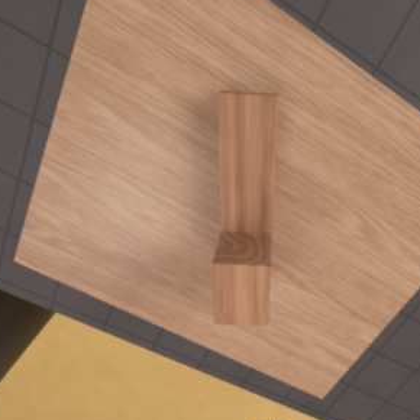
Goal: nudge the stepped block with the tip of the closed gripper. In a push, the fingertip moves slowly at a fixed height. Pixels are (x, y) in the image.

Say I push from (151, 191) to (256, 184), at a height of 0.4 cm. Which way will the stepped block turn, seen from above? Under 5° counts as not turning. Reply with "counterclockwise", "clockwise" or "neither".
clockwise
